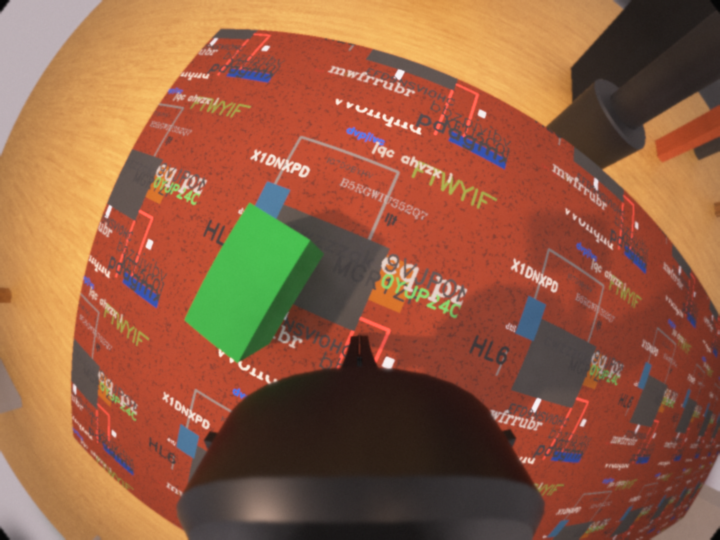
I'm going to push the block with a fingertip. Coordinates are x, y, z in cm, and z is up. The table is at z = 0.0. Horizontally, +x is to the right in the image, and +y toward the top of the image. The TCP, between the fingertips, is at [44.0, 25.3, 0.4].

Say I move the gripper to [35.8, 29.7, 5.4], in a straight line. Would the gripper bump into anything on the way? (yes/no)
yes
